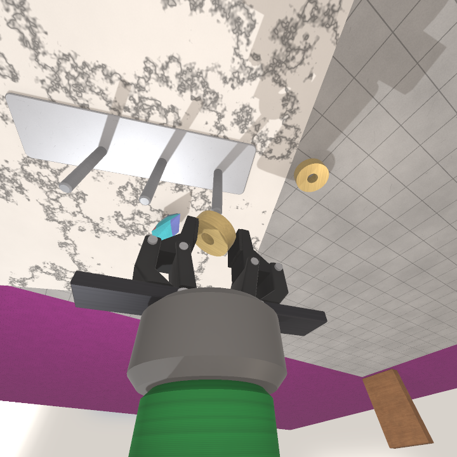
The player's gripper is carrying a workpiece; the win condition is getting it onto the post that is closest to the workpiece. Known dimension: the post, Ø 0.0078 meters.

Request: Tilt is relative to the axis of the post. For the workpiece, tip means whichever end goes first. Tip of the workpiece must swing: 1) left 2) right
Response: 1
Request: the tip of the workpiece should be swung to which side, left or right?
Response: left
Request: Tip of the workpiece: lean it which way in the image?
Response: Left
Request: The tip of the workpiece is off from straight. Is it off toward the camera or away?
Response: toward
